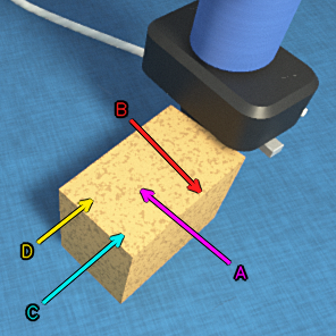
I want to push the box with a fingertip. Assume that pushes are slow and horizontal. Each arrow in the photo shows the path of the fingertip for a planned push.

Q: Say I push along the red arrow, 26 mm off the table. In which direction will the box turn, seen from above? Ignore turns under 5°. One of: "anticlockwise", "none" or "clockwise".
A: clockwise
